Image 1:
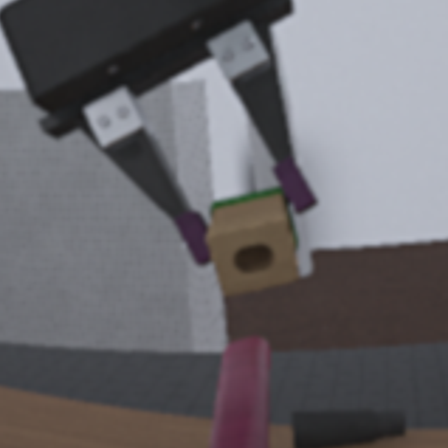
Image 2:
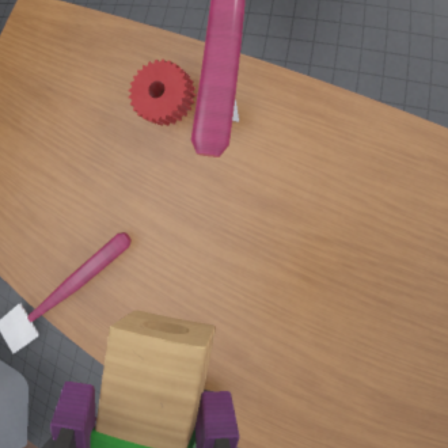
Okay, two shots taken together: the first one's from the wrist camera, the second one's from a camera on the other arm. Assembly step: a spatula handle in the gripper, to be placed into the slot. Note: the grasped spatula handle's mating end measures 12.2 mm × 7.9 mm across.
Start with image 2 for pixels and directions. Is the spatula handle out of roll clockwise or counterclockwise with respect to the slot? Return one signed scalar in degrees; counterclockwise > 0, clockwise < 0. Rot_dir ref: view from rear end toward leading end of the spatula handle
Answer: 6

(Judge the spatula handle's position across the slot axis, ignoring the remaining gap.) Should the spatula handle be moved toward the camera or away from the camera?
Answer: toward the camera

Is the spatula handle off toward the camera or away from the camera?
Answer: away from the camera
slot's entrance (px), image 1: (253, 258)
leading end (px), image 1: (247, 346)
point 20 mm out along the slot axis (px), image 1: (253, 278)
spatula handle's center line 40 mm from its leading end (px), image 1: (241, 419)
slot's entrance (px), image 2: (166, 327)
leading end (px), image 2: (208, 155)
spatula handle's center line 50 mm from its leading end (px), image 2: (226, 12)
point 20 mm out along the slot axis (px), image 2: (176, 261)
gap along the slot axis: 52.6 mm
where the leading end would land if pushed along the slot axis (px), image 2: (183, 322)
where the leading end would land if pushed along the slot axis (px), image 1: (249, 283)
